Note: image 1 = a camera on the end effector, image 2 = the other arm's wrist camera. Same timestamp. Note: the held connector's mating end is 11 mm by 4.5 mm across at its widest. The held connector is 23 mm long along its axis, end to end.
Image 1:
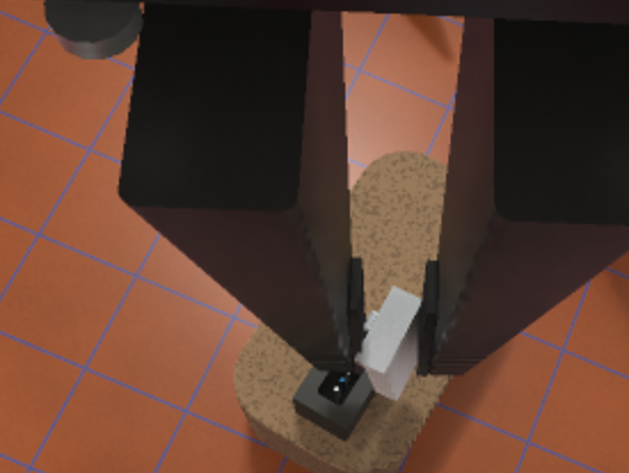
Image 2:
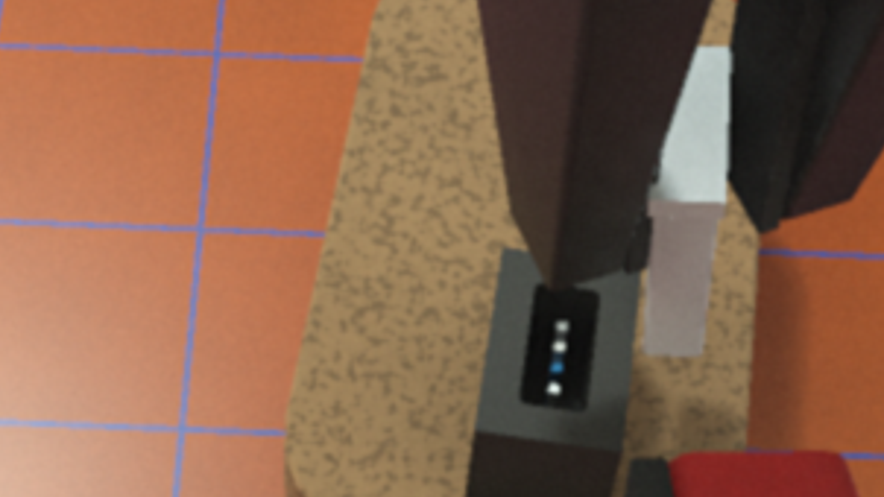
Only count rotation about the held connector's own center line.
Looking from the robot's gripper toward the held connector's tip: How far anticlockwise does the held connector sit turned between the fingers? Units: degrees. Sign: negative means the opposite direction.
-25.3
